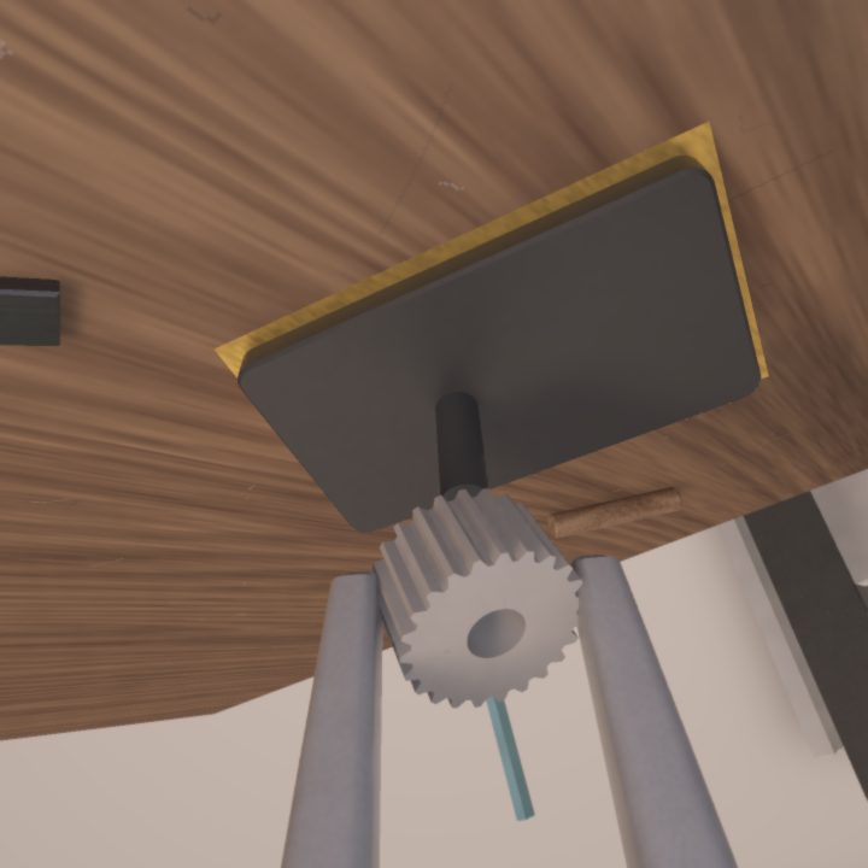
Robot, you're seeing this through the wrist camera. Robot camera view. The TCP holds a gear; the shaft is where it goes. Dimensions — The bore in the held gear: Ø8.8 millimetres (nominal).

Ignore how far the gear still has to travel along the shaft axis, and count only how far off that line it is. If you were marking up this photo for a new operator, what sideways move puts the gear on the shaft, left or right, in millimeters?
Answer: Right, 2.2 mm
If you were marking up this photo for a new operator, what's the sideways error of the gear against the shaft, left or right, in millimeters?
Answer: Left, 2.2 mm
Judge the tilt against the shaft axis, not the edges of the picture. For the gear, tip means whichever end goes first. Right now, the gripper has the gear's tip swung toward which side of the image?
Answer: Left
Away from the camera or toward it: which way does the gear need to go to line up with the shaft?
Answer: away
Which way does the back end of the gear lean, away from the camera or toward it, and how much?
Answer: Toward the camera, 9 degrees.
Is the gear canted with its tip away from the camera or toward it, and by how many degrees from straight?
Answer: Tip away from the camera, 9°
